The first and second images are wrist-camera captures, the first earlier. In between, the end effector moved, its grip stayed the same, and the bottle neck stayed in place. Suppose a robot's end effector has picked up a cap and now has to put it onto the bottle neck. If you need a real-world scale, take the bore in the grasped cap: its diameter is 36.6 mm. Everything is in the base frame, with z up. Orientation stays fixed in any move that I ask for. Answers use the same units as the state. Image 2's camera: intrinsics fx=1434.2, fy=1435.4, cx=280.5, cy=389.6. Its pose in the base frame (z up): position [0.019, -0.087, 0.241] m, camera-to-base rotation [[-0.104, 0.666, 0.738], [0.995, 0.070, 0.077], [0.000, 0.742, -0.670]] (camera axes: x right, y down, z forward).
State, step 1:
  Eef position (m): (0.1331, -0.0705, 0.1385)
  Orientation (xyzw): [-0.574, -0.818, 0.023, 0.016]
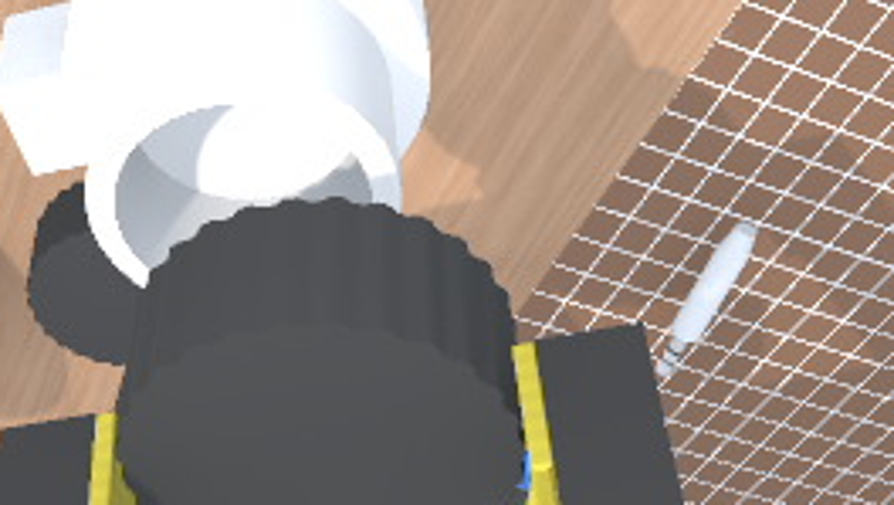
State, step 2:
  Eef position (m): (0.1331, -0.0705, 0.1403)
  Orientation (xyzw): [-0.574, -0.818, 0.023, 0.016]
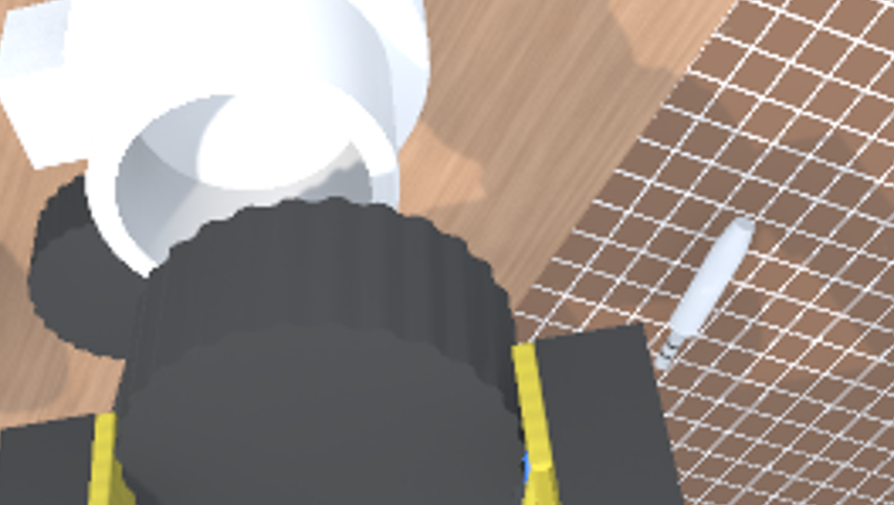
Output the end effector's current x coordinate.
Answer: 0.1331
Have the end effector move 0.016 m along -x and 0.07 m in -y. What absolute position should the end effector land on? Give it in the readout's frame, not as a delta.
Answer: (0.1171, -0.1405, 0.1403)
